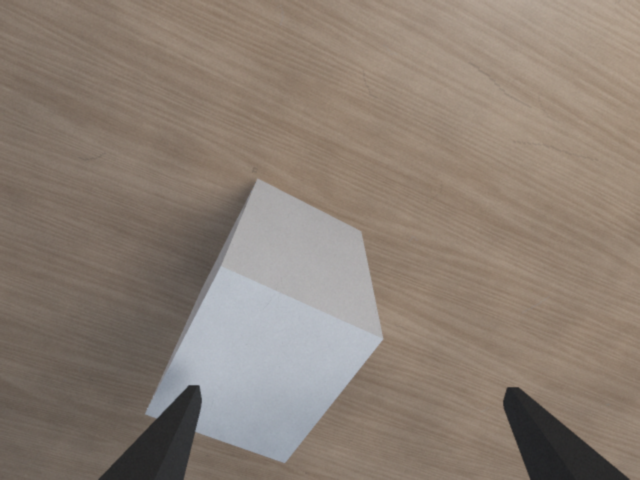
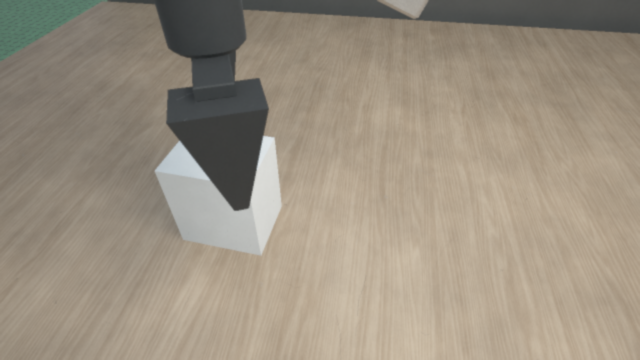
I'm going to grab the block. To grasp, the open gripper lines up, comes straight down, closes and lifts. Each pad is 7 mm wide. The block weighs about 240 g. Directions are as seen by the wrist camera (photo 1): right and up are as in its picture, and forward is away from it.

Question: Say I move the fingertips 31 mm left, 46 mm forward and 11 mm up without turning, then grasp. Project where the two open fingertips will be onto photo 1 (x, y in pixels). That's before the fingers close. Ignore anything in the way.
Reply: (153, 321) and (371, 322)

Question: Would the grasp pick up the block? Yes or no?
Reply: Yes

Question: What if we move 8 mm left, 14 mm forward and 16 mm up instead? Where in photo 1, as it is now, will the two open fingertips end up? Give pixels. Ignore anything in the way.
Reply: (187, 323) and (458, 325)

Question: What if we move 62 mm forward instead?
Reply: (242, 338) and (439, 340)

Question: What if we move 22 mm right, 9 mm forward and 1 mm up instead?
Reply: (282, 379) and (564, 381)

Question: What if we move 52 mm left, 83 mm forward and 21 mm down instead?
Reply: (142, 371) and (319, 372)

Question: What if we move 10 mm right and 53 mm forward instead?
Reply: (262, 344) and (470, 345)

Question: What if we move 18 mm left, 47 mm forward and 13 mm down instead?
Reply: (189, 380) and (404, 381)
